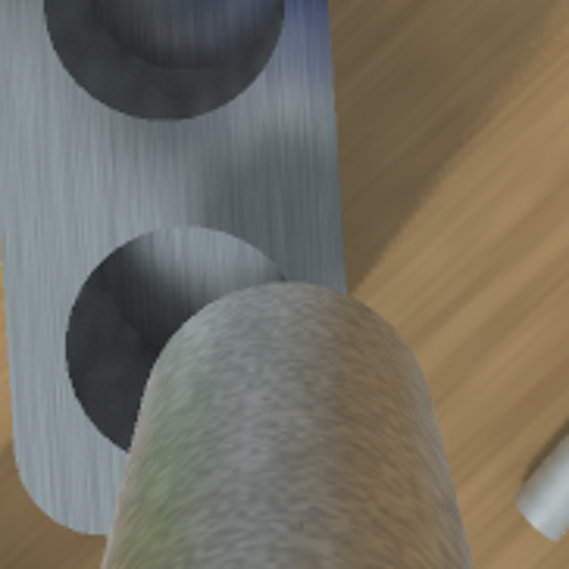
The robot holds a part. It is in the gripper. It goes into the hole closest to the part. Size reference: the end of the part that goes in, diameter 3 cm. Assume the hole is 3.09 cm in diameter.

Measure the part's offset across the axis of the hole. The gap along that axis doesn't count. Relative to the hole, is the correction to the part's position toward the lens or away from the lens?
Away from the lens

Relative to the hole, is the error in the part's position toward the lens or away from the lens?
Toward the lens
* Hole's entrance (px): (186, 347)
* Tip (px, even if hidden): (286, 423)
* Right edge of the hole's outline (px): (306, 358)
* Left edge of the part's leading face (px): (156, 411)
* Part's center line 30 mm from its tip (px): (287, 560)
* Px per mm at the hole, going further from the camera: 7.8
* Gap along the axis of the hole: 40.0 mm
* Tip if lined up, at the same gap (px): (162, 477)
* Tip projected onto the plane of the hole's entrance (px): (286, 304)
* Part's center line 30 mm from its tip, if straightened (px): (287, 560)
